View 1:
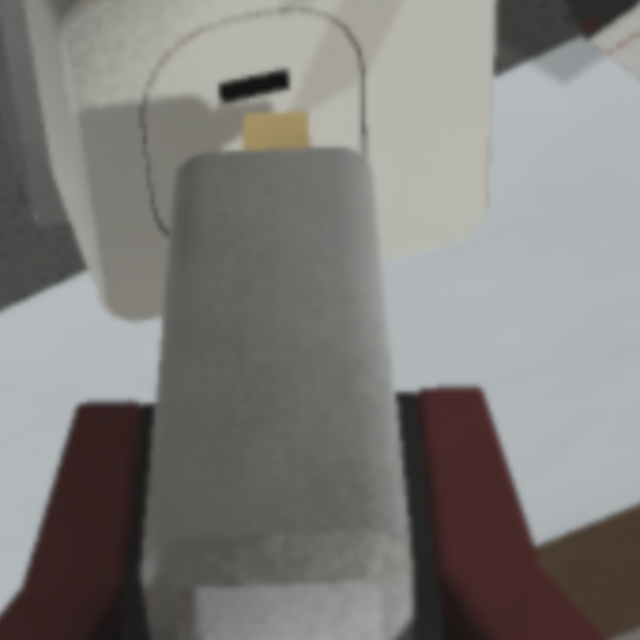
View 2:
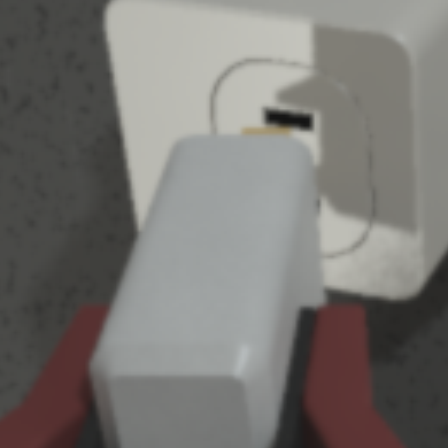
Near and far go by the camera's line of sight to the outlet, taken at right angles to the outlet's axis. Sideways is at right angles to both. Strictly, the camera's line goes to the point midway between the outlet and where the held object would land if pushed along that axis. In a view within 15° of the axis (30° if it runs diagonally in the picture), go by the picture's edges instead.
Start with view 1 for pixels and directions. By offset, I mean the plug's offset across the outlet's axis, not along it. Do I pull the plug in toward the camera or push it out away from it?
Pull it in toward the camera, 0.8 mm.

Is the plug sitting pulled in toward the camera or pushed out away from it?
Pushed out away from the camera, 0.8 mm.

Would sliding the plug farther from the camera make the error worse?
Yes

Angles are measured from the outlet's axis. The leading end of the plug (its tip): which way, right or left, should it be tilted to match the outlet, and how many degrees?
Left, 16.3°

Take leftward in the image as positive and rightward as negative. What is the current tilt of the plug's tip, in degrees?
-16.3°

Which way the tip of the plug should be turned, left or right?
It should be turned to the left.
